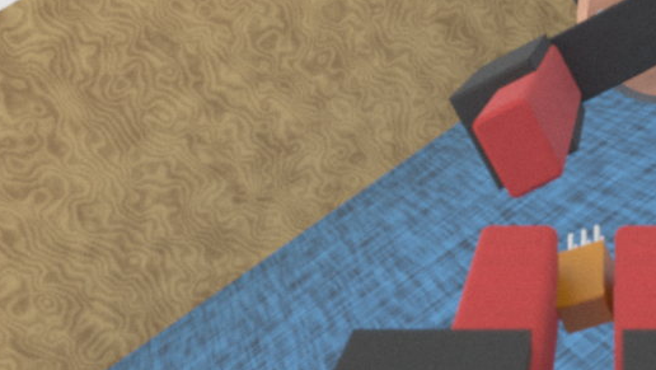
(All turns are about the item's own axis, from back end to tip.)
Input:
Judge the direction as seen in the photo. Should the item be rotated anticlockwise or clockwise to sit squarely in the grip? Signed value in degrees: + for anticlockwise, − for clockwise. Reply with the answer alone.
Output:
-20
